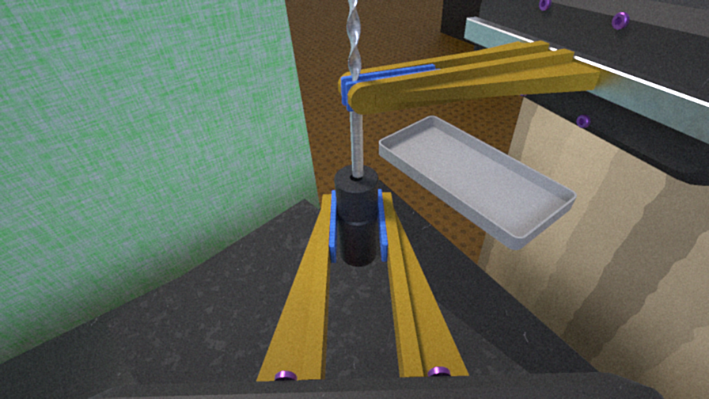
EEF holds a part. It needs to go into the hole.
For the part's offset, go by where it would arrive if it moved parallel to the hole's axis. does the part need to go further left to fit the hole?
yes

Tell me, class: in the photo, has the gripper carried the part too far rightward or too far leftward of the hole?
It has carried it too far rightward.

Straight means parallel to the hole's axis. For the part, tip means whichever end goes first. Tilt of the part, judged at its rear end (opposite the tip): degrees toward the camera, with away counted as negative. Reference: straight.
-6.2°

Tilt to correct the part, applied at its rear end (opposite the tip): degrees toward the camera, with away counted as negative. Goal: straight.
6.2°

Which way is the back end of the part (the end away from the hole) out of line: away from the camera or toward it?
Away from the camera
